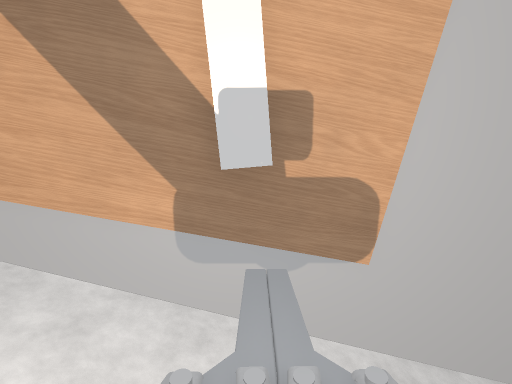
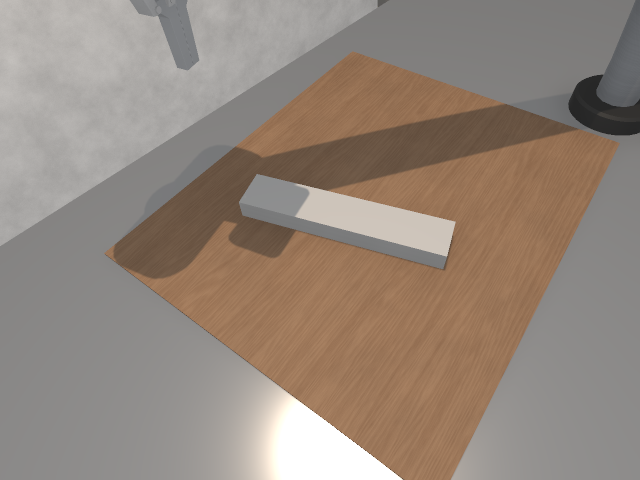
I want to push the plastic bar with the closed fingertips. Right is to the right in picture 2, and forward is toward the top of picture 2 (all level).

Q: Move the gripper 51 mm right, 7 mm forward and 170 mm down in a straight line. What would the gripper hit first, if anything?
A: The plastic bar
